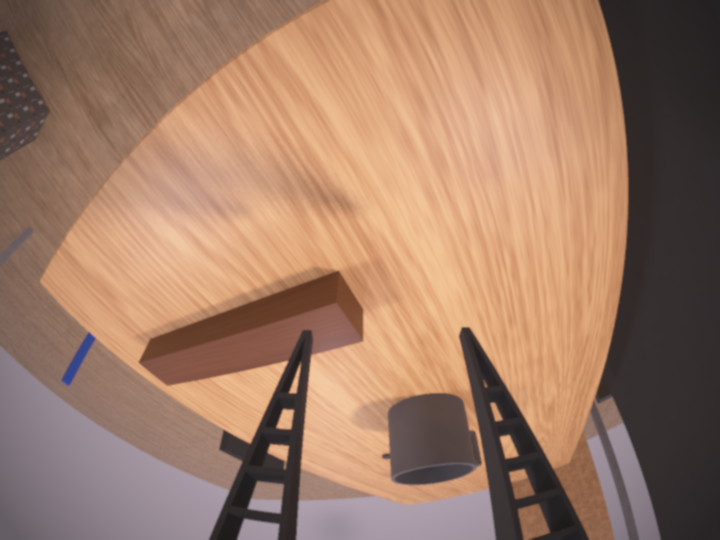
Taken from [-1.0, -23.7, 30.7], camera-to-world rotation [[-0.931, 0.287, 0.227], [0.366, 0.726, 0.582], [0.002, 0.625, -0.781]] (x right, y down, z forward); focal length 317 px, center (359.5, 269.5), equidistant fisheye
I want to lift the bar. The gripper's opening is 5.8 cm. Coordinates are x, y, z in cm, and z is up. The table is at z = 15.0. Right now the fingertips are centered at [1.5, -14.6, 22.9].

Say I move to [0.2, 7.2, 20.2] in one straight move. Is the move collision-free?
No

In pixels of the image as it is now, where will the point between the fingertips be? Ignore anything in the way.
[465, 438]

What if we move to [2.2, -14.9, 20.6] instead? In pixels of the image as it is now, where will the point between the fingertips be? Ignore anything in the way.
[366, 292]

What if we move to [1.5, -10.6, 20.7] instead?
[408, 347]

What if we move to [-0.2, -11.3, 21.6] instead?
[439, 344]

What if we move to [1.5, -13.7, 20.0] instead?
[389, 297]

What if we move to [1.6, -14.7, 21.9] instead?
[380, 315]

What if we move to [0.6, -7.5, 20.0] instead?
[434, 362]

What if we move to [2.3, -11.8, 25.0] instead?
[390, 416]

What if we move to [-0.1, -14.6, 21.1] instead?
[421, 291]
